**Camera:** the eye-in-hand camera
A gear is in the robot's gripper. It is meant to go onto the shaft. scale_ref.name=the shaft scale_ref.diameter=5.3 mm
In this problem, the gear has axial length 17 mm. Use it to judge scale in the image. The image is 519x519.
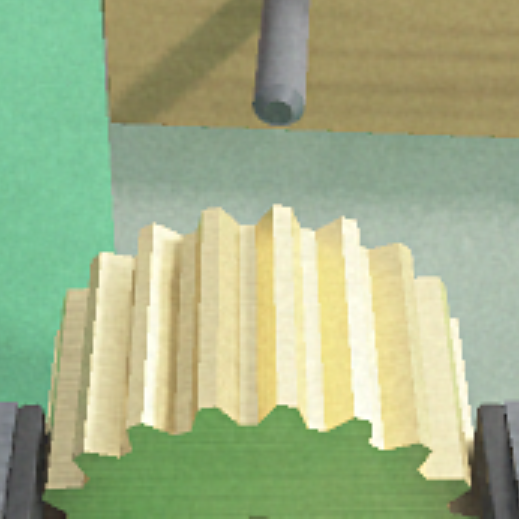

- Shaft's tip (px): (278, 112)
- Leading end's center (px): (257, 340)
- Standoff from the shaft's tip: 32.8 mm
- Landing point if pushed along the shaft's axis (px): (275, 92)
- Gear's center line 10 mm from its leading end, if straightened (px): (249, 440)

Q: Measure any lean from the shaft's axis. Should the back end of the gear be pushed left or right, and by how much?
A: Left, 4°

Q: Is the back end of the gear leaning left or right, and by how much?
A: Right, 4°

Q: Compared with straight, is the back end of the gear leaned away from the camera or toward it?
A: Away from the camera

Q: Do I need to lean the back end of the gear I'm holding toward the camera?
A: Yes.

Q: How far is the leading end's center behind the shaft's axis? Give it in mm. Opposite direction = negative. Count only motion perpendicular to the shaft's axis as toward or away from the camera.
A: -2.4
